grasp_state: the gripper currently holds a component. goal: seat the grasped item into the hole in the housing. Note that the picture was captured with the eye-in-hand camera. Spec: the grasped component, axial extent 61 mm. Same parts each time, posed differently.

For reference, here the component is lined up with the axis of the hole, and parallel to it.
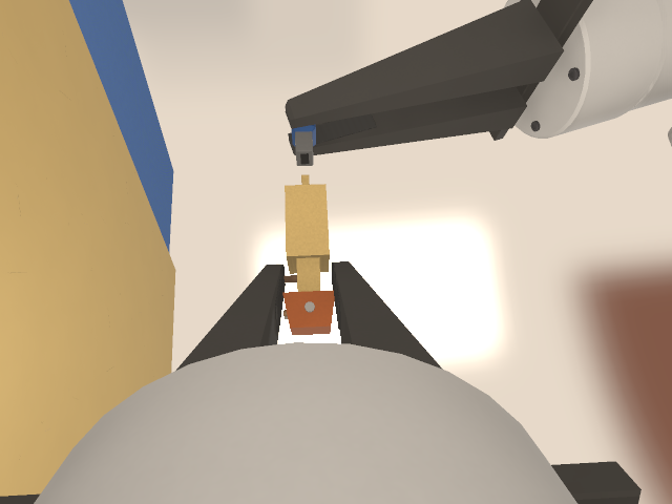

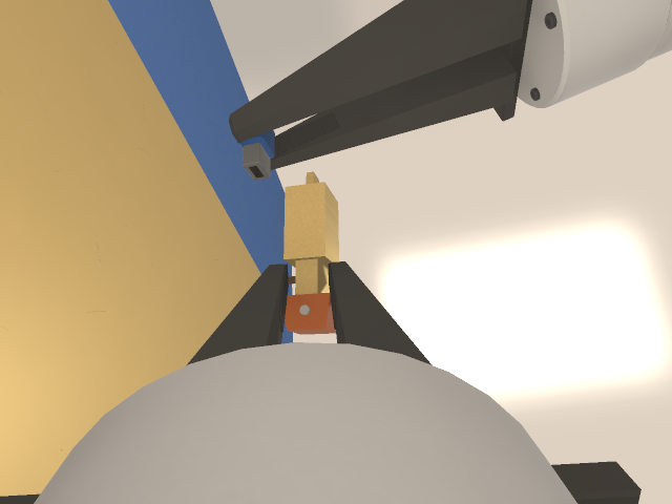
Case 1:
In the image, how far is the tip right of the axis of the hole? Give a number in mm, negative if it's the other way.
+22.0

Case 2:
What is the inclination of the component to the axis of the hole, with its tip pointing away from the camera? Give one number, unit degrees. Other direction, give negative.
-8.0

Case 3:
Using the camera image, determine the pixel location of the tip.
(312, 176)

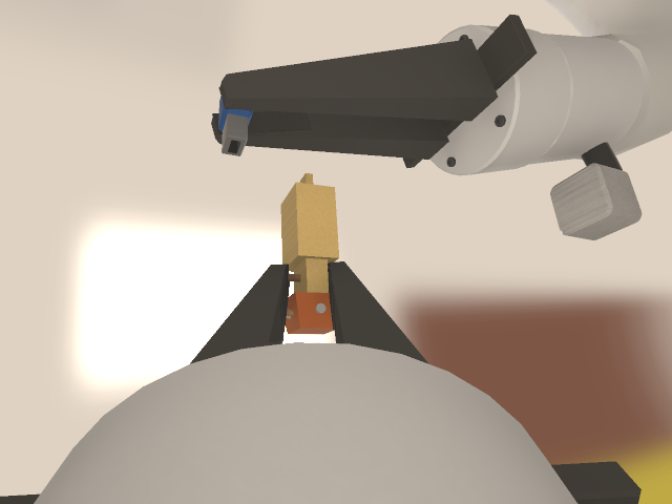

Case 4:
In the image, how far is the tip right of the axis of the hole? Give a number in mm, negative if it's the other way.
+26.5

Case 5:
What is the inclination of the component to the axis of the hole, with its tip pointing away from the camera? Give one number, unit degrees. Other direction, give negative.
-2.2

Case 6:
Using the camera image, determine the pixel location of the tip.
(306, 177)

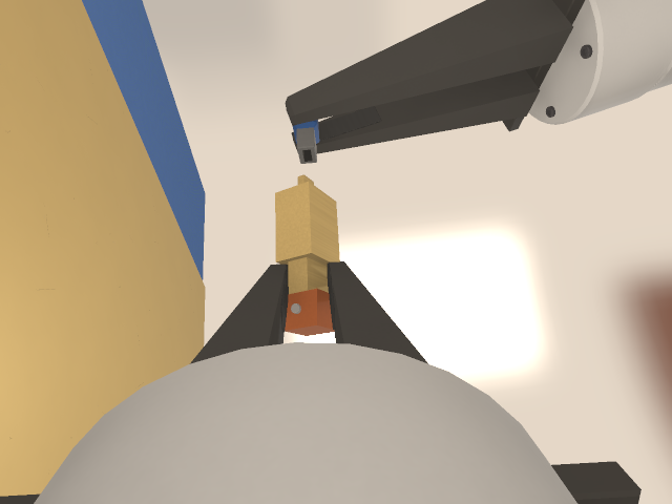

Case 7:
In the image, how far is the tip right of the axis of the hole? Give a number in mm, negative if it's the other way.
-1.1

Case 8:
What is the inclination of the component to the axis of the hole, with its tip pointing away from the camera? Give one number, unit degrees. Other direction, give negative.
-2.4

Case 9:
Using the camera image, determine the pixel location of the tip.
(305, 179)

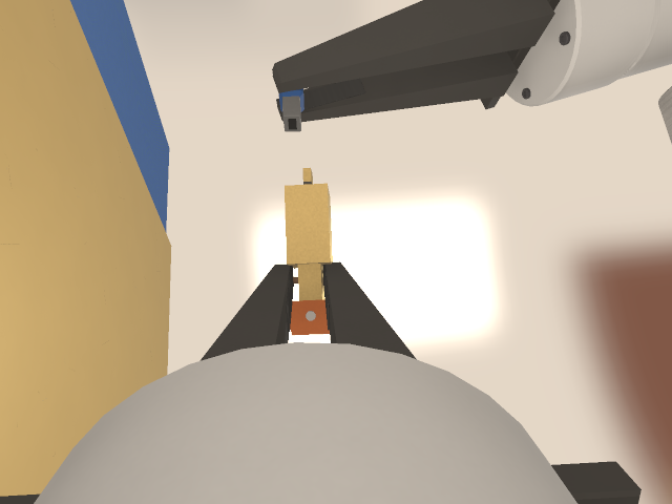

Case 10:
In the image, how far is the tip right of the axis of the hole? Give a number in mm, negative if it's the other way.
+5.4

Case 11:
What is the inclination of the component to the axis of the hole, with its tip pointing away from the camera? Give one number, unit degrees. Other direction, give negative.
-11.0

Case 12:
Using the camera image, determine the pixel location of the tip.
(307, 170)

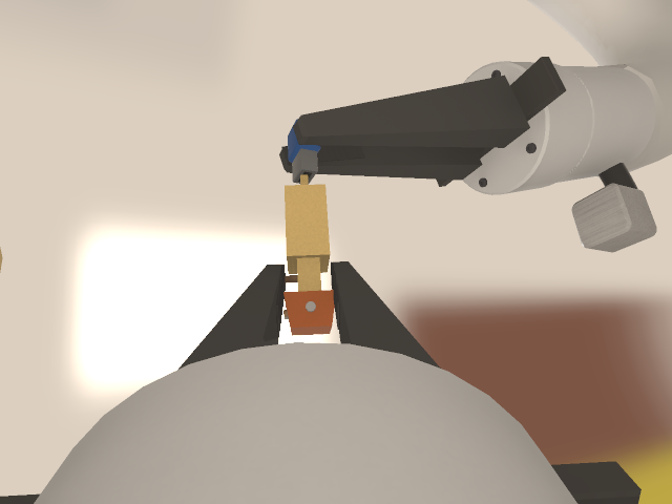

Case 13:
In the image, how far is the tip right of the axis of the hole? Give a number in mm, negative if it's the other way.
-0.5

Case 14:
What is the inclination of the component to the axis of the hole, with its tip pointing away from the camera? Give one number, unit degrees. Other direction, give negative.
0.0

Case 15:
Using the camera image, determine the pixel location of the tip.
(304, 179)
